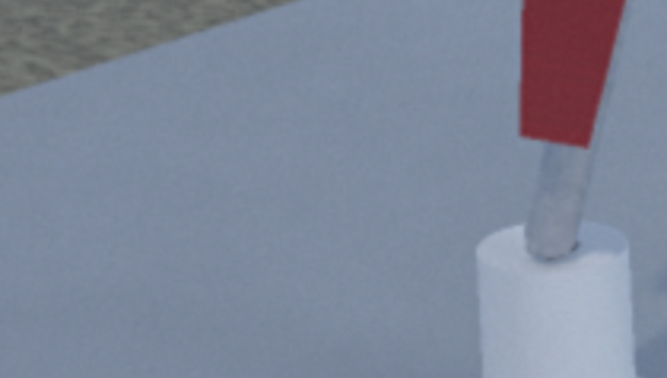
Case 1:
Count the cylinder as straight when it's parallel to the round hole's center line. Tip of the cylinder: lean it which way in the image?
Right
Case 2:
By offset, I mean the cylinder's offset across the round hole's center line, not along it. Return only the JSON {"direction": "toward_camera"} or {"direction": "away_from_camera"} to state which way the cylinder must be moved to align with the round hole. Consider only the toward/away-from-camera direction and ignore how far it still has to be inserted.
{"direction": "away_from_camera"}
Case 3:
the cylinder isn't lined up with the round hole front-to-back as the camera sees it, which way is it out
forward, toward the camera
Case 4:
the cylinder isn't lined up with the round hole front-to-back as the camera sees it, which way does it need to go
back, away from the camera
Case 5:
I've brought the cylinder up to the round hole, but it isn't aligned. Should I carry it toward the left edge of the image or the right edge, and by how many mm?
The right edge, 0.8 mm
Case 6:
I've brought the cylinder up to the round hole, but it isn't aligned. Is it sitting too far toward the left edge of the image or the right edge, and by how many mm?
The left edge, 0.8 mm
